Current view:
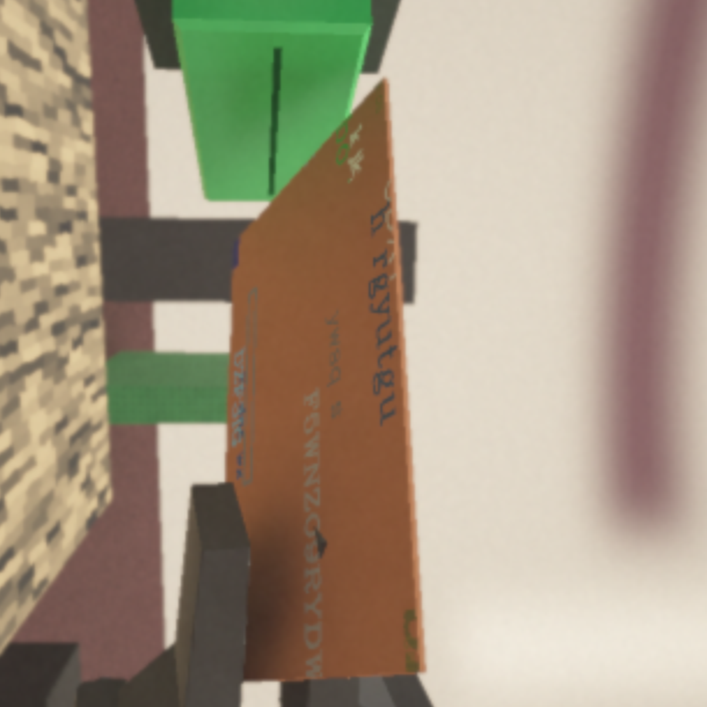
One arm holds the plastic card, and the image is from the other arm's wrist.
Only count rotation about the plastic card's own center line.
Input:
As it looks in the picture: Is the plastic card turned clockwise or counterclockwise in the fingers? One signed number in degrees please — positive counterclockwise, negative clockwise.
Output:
-18.1
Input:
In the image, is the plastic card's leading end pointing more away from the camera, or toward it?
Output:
Away
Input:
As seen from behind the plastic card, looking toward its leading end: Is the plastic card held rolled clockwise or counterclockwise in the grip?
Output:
Clockwise
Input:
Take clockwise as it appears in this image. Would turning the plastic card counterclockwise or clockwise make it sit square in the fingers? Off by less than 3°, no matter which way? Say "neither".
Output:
Counterclockwise
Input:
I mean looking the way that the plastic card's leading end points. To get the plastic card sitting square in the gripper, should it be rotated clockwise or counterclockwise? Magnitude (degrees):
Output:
Counterclockwise, 18.1°
